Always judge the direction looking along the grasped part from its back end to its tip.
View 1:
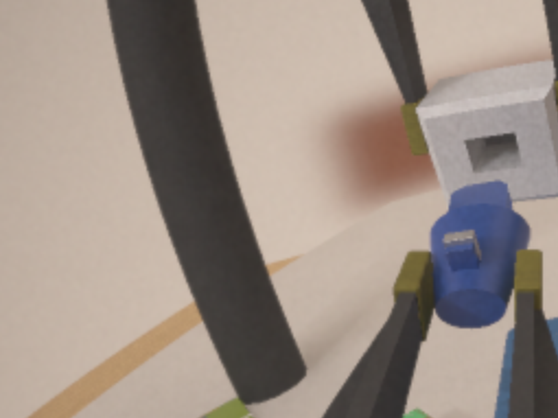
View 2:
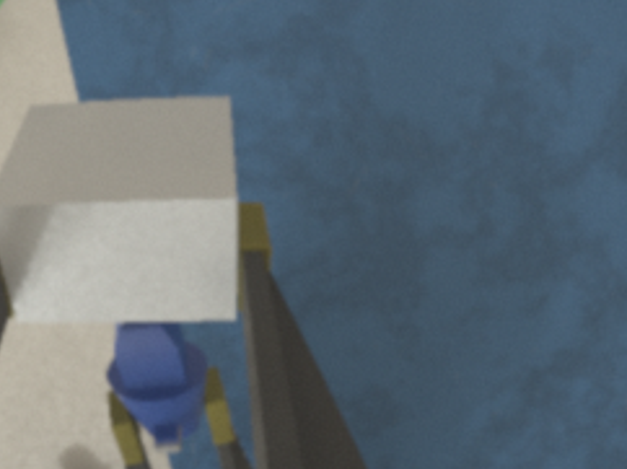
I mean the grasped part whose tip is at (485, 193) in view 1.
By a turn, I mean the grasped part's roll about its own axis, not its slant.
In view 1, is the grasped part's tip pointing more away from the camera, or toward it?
away
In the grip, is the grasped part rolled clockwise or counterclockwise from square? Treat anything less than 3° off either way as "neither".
counterclockwise
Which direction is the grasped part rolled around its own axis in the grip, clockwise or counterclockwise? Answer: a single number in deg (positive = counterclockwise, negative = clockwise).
9
